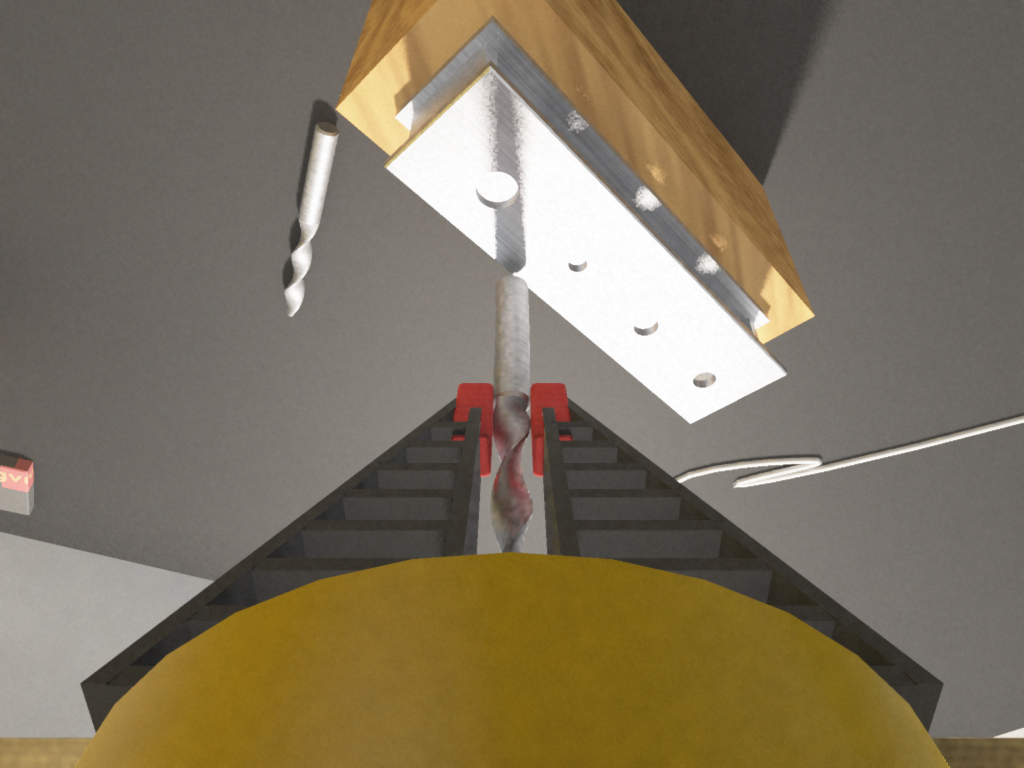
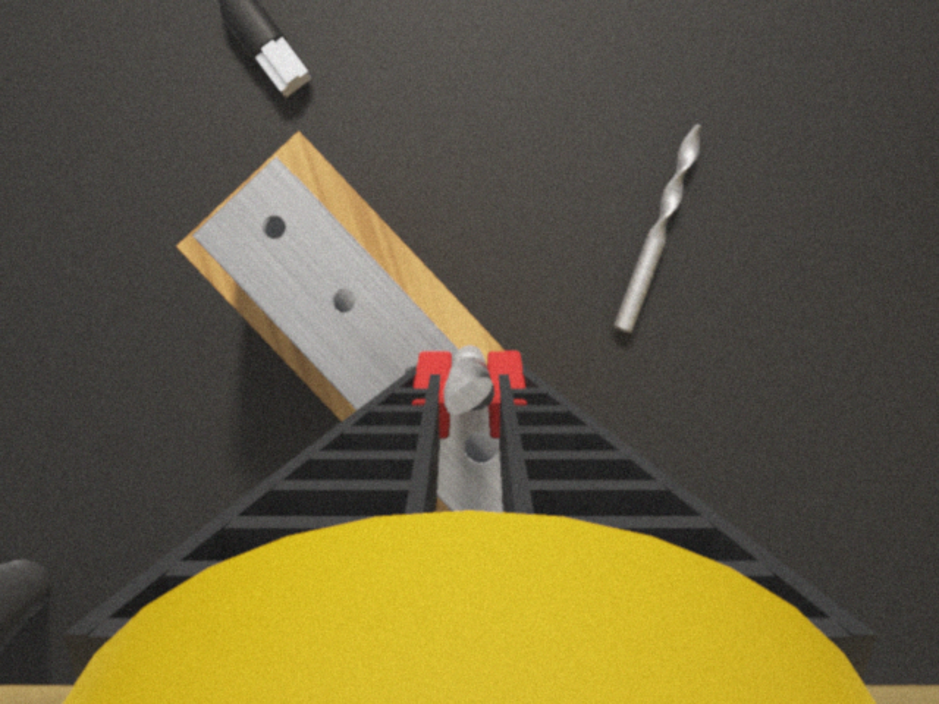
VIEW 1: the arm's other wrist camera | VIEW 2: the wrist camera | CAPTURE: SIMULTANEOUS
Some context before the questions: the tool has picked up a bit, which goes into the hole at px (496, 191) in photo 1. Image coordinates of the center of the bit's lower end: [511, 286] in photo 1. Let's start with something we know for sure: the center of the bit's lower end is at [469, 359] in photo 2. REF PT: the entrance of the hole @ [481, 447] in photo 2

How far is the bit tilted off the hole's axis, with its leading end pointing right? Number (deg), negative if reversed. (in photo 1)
-0.2
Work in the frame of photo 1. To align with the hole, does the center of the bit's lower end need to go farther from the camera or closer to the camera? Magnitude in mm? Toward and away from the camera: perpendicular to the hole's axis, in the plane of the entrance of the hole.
21.6 mm closer
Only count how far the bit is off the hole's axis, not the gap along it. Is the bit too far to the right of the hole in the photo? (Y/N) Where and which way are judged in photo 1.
Y
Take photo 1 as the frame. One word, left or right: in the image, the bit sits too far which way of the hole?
right
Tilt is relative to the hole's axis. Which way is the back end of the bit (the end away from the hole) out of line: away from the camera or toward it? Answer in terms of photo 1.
Toward it
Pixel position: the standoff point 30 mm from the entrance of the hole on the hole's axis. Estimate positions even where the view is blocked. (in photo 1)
[493, 291]
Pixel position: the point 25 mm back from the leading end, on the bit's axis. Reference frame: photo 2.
[469, 367]
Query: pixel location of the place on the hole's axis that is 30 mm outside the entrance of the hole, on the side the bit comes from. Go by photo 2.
[484, 469]
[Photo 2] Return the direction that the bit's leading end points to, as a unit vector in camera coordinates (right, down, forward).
[0.00, -0.05, 1.00]
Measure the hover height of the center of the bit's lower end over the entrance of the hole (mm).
2.8
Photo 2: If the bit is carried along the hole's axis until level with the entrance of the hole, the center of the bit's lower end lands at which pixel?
[469, 359]
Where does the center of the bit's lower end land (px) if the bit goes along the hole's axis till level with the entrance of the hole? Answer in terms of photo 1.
[512, 278]
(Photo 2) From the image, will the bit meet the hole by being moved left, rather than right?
No
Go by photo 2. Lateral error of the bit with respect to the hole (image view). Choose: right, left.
Left
